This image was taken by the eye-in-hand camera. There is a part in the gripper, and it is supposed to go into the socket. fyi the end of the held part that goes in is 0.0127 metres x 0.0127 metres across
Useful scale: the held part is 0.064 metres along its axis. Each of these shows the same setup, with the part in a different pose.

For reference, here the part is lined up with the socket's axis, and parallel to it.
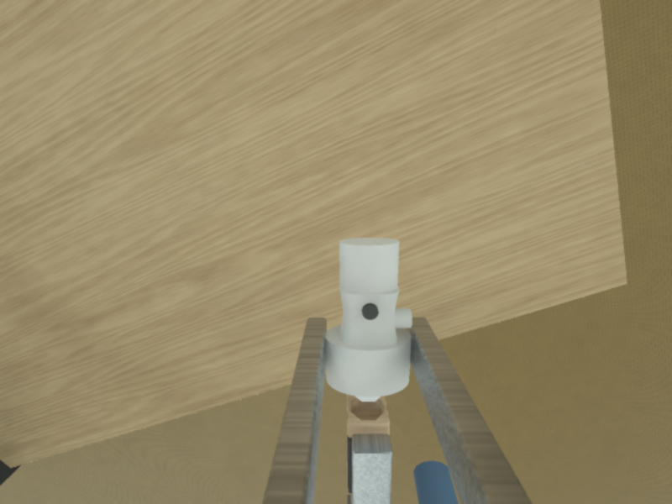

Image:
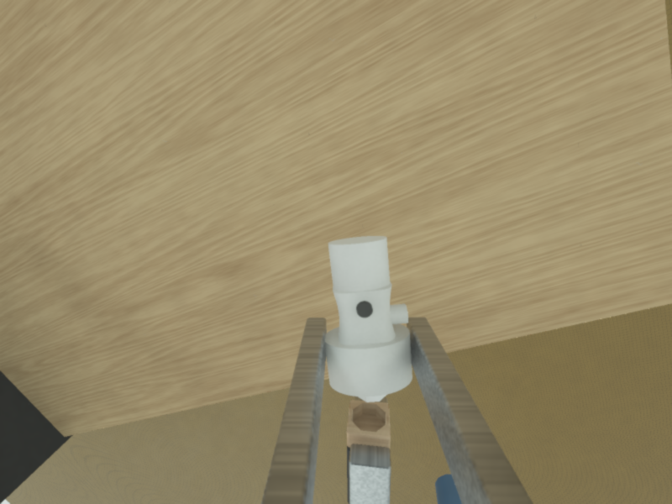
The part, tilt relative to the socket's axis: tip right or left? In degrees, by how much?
Right, 6°

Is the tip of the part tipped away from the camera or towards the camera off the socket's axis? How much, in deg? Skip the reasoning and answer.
Towards, 2°

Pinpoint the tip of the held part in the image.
(371, 390)

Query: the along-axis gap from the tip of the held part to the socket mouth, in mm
9.3 mm

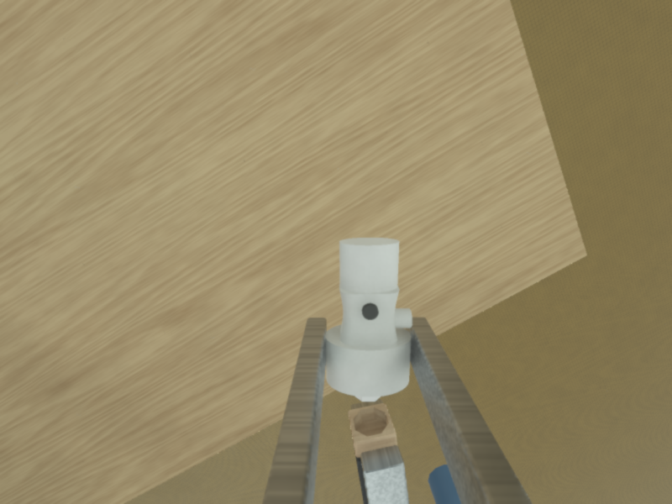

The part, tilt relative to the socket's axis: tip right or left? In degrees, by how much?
Left, 8°

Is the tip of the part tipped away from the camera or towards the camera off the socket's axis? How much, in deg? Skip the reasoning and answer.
Away, 3°

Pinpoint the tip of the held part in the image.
(367, 390)

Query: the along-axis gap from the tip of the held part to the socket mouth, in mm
11.2 mm

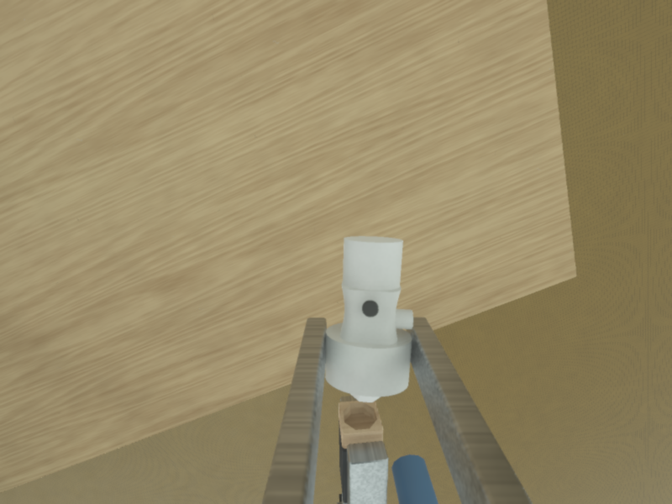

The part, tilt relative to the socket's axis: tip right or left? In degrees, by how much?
Left, 2°

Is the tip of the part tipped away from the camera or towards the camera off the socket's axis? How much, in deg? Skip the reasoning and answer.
Towards, 3°

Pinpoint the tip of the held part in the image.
(365, 391)

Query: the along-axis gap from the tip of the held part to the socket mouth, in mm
12.7 mm
